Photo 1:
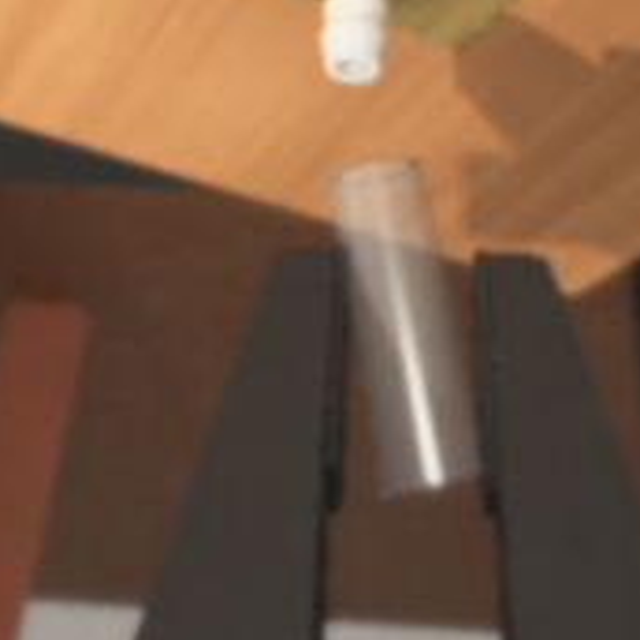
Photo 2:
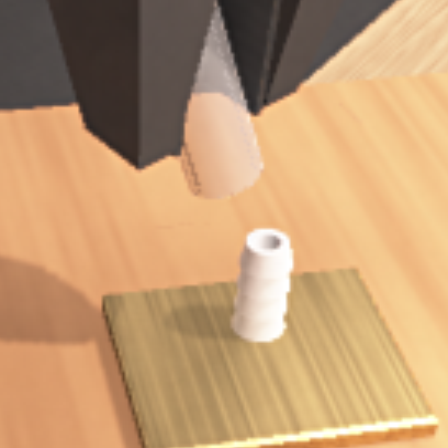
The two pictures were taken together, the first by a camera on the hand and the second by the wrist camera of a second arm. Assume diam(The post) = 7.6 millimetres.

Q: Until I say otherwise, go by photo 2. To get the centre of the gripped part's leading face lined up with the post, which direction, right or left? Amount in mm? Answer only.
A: 6.6 mm right
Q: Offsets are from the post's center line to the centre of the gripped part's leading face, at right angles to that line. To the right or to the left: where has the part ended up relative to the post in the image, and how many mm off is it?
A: To the left, 6.6 mm
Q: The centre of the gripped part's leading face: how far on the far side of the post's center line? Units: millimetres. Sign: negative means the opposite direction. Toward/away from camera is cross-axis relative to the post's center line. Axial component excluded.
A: +2.3
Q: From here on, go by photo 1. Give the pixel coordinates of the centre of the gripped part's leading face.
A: (374, 171)
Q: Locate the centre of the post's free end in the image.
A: (352, 67)
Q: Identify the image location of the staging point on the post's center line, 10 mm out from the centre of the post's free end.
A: (346, 155)
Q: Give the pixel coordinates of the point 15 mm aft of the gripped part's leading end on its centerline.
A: (405, 327)
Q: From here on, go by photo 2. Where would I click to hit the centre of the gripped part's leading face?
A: (225, 176)
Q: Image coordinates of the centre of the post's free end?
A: (268, 241)
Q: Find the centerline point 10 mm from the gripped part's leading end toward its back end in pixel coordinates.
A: (206, 112)
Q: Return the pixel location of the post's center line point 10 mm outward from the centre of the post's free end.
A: (275, 179)
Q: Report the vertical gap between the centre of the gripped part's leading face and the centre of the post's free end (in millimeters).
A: 8.4
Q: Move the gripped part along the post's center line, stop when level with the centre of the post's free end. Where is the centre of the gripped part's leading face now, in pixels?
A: (221, 227)
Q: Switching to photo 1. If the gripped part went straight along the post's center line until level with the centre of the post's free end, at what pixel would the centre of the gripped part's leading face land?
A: (377, 99)
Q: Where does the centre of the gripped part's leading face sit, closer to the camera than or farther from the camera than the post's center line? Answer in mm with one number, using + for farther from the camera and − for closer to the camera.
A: +6.3
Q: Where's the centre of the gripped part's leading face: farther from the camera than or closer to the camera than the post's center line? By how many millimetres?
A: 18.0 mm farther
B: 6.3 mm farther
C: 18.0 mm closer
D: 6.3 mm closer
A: B
